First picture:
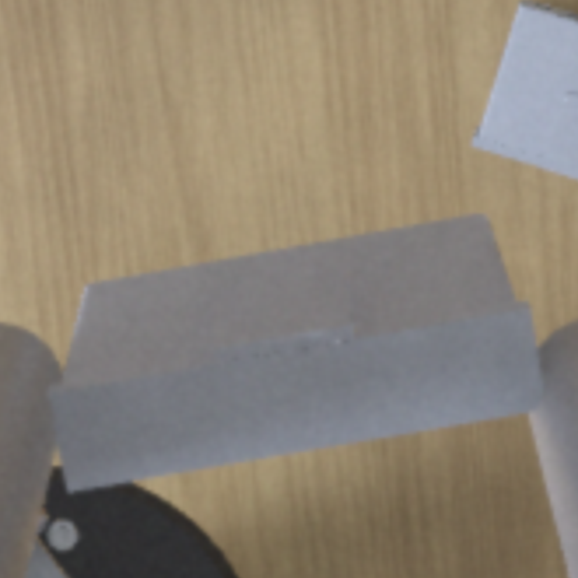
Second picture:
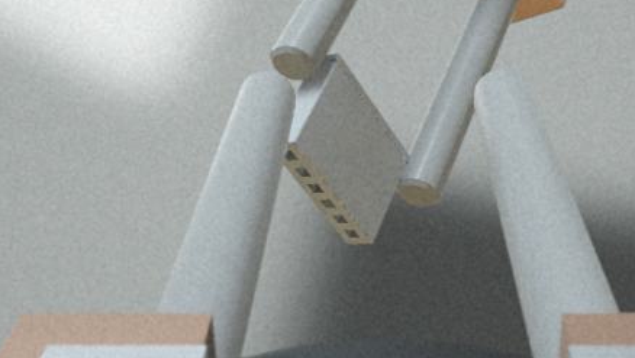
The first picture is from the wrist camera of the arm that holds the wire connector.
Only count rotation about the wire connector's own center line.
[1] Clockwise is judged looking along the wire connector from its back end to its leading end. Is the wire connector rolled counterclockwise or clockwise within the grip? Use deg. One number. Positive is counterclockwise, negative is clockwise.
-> 10
